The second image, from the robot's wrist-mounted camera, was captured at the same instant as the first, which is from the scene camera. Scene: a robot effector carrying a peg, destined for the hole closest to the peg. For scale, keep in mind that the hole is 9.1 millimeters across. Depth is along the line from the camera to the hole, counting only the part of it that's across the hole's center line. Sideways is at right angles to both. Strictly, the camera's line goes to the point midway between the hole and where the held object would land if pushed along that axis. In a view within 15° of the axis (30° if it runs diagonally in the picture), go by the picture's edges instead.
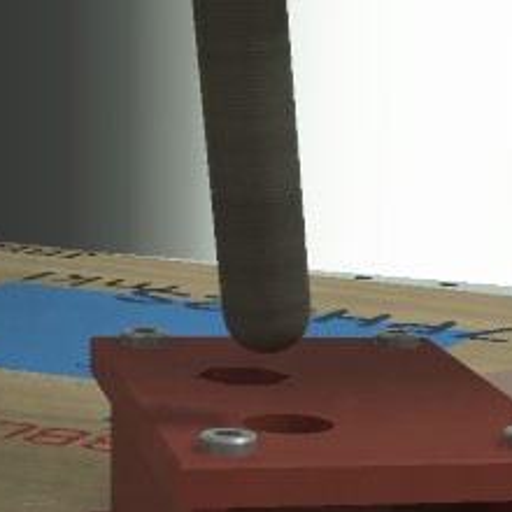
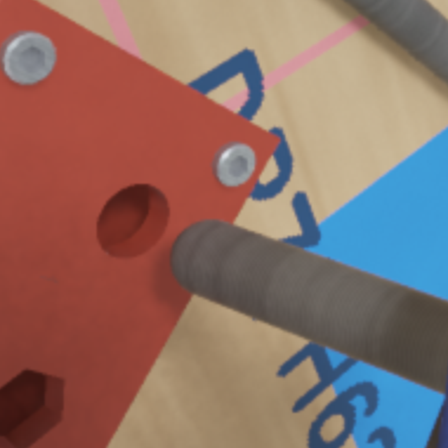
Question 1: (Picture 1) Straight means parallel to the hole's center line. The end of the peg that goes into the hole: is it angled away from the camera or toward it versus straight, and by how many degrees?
Away from the camera, 9°
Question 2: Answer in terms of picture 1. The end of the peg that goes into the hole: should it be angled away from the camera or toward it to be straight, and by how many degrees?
Toward the camera, 9°
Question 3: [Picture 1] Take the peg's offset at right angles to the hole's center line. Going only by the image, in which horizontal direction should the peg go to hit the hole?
Rightward
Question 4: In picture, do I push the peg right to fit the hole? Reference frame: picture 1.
Yes
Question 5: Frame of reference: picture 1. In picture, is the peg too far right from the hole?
No
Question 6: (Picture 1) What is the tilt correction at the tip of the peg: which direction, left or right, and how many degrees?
Left, 6°
